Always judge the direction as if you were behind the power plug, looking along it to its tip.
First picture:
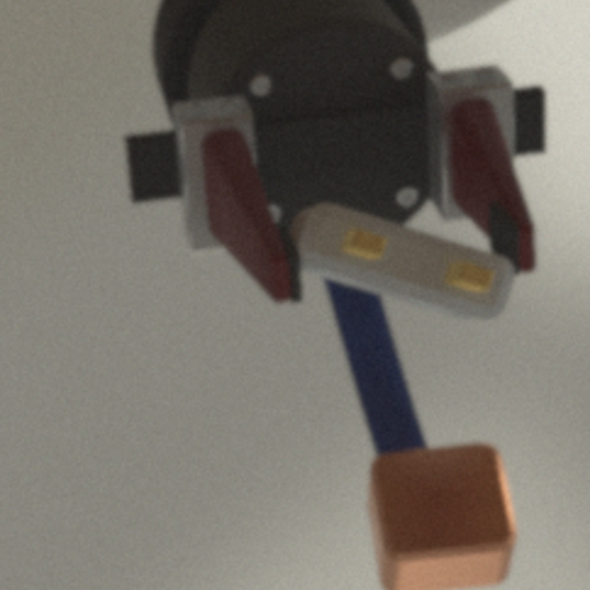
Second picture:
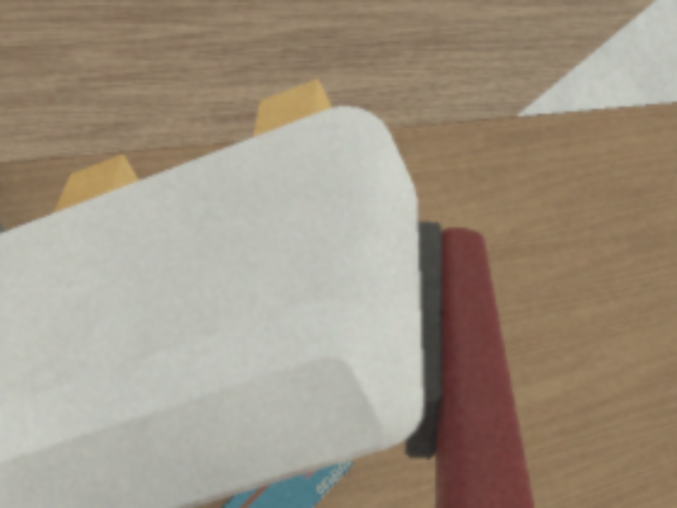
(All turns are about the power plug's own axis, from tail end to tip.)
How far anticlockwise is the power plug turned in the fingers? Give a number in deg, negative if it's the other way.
24
